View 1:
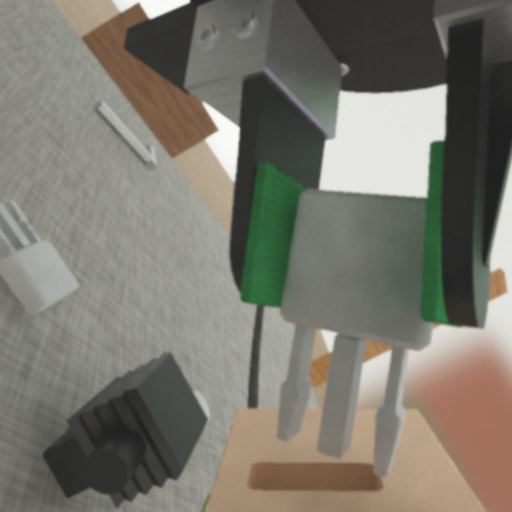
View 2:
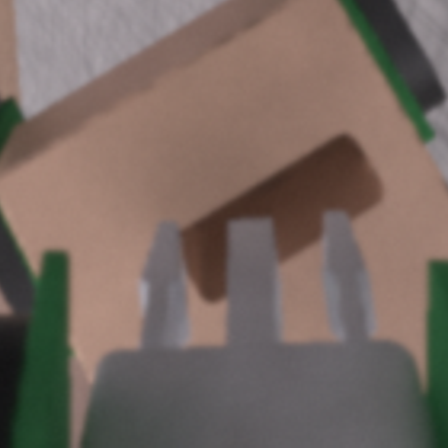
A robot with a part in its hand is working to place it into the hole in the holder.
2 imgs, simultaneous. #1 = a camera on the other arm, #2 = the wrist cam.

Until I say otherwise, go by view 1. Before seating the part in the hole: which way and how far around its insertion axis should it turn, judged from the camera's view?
counterclockwise 23°
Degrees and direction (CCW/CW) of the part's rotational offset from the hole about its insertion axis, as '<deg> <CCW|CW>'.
23 CW
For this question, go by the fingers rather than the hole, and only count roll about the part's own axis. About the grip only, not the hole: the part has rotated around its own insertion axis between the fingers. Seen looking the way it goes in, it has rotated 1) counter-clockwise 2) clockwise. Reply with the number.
1
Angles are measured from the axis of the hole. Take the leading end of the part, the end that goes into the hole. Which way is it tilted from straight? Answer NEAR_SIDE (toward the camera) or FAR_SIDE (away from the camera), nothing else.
NEAR_SIDE
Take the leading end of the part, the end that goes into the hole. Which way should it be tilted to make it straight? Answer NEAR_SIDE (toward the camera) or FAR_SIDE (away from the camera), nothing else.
FAR_SIDE
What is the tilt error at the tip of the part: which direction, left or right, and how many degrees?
Left, 10°
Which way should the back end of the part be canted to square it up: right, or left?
It should be canted left.
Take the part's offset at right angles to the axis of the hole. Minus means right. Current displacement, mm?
-2.9 mm
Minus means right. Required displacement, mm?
2.9 mm
